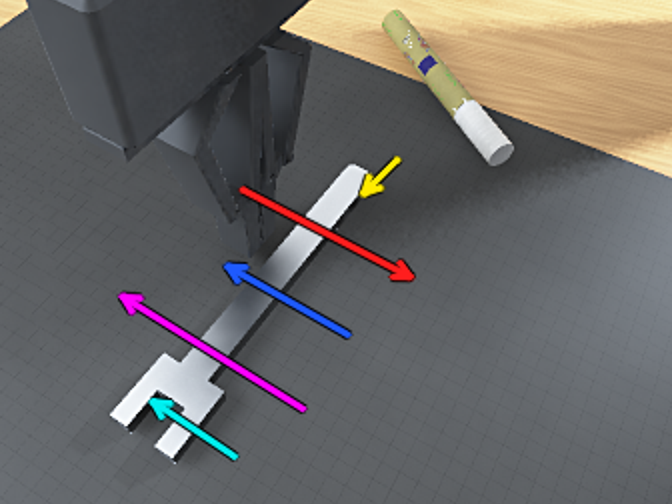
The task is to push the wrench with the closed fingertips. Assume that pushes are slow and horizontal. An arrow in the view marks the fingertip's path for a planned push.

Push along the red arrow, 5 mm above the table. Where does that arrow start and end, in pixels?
From (242, 189) to (410, 277)

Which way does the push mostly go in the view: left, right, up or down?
right

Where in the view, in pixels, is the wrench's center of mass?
(257, 300)

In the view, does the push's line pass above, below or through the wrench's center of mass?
Above it

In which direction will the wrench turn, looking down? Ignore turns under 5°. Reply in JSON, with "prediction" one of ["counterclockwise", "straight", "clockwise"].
{"prediction": "clockwise"}
